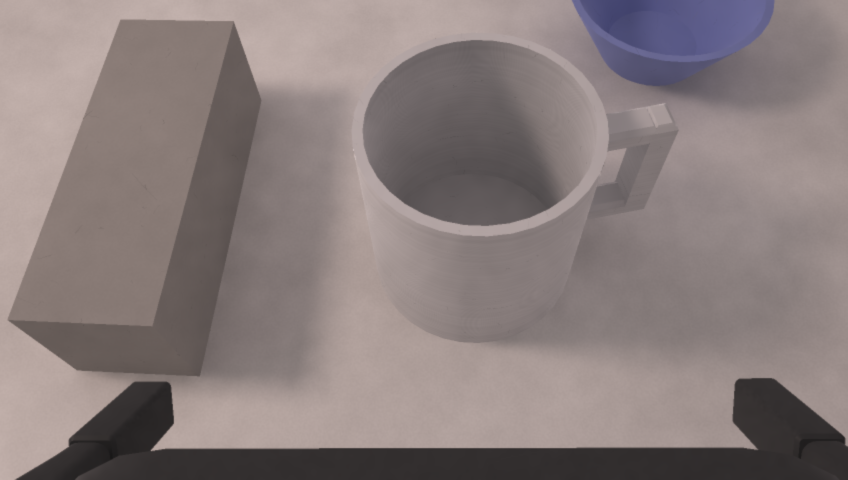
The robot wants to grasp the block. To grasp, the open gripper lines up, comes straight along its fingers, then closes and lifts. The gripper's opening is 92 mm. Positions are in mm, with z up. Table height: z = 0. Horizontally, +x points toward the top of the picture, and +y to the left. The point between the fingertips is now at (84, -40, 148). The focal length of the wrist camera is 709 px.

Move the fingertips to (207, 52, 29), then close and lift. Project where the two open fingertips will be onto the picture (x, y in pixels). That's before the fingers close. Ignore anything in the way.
(100, 191) and (328, 187)

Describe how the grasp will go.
A finger hits the block on the way in.
